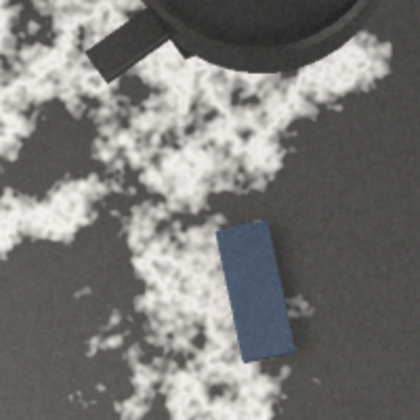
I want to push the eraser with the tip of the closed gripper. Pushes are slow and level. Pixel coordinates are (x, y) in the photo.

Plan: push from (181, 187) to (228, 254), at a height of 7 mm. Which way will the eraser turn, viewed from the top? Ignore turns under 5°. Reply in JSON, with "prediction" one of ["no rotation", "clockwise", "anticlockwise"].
{"prediction": "no rotation"}

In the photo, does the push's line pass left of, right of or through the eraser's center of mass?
Through it

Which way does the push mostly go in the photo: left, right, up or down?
down
